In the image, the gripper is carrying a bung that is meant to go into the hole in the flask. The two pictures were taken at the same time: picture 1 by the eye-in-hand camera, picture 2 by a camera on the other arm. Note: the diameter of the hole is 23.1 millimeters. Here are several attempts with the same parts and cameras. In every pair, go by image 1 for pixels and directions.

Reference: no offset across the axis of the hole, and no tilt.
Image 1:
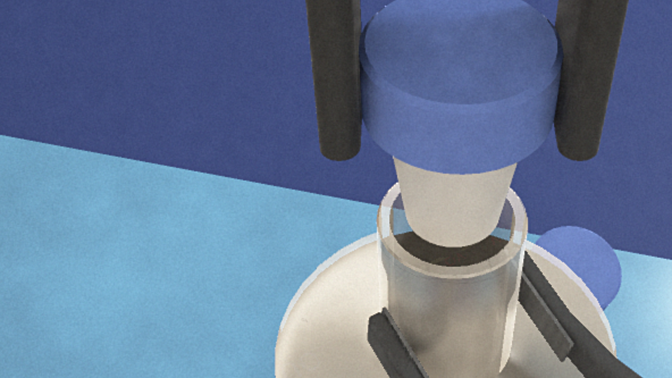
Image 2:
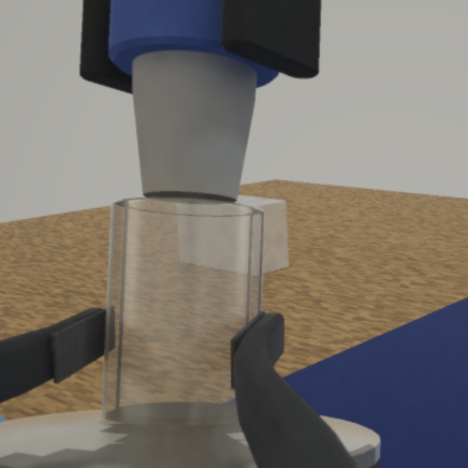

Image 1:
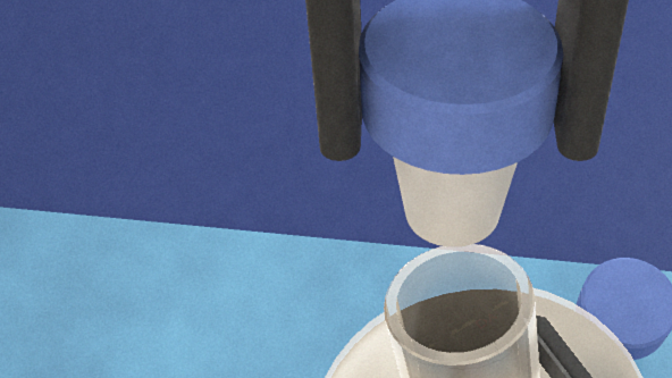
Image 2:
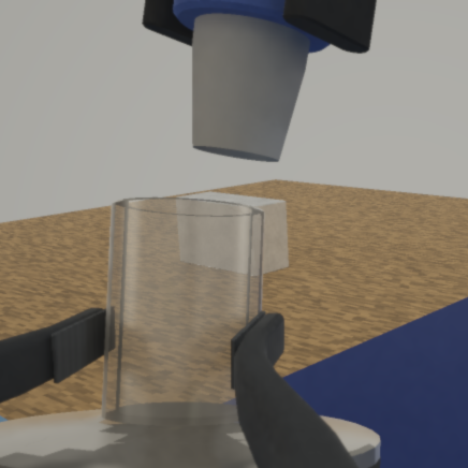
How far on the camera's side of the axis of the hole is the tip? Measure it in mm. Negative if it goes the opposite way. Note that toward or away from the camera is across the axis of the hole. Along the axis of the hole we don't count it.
-11
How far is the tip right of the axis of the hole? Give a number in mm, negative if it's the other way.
2
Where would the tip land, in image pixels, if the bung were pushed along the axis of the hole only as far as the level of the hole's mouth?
(459, 253)

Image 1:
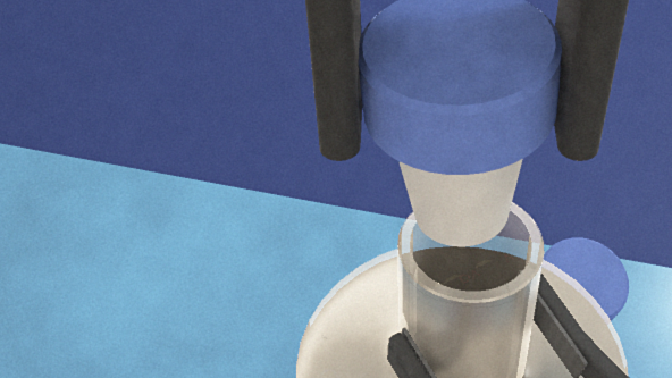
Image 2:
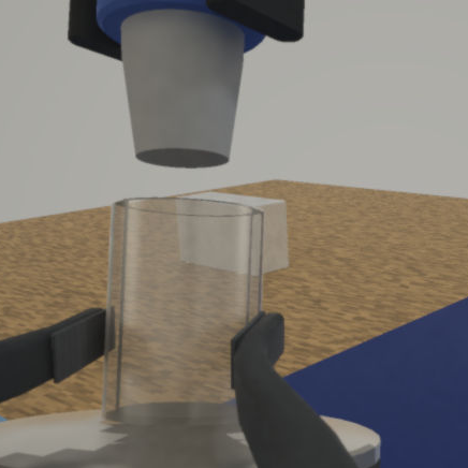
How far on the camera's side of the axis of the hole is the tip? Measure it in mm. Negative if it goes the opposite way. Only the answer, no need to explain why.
0
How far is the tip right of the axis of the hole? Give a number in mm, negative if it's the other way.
-2
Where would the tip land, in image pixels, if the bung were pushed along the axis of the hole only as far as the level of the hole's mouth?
(459, 244)

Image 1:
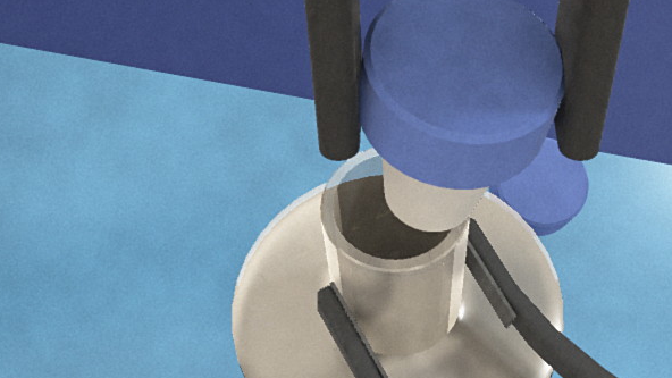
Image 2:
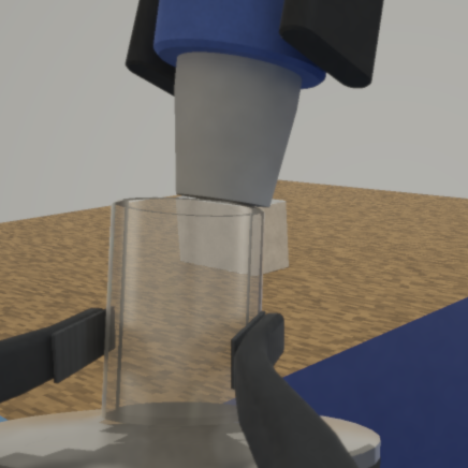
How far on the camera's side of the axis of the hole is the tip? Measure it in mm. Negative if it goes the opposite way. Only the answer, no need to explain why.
-2
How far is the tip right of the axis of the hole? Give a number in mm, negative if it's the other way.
6
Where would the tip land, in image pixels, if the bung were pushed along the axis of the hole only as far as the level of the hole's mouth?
(430, 195)

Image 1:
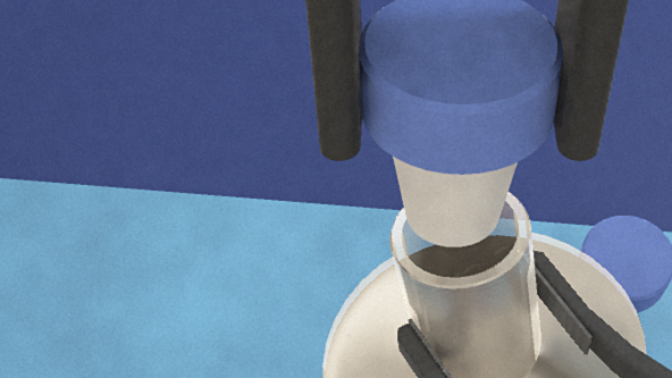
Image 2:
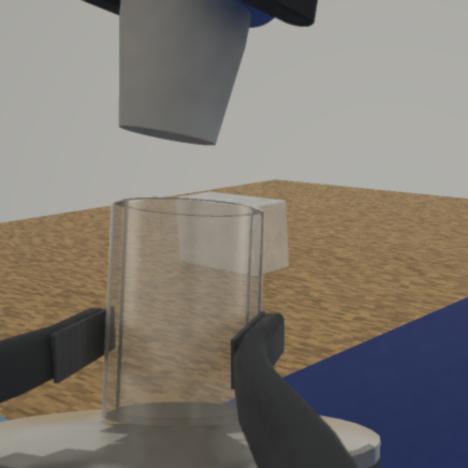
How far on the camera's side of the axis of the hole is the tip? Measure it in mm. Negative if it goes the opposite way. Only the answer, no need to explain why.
6
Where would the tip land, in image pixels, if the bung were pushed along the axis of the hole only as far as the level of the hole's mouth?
(460, 254)

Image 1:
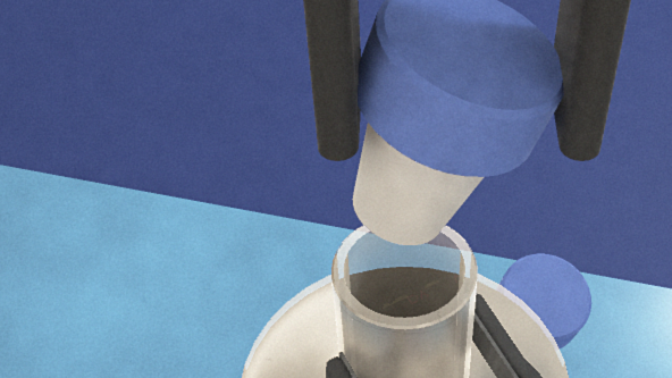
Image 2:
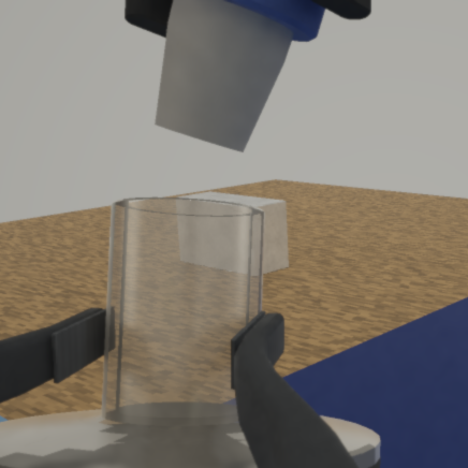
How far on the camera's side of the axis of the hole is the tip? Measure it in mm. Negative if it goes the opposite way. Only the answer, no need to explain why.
-3
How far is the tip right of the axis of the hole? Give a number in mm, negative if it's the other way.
-1
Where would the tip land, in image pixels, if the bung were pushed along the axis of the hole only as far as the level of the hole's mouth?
(398, 257)
